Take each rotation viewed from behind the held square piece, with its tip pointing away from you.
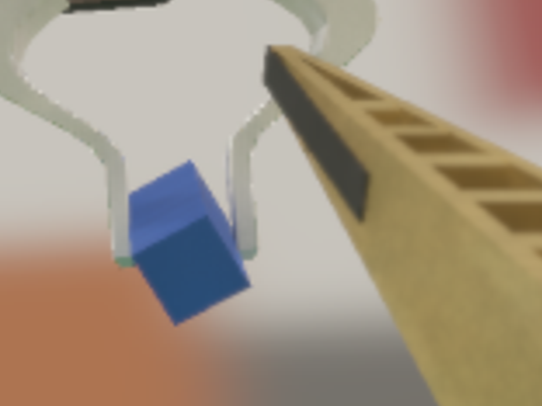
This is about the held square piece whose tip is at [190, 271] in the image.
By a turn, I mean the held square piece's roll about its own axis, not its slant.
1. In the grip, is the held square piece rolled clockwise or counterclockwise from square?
clockwise
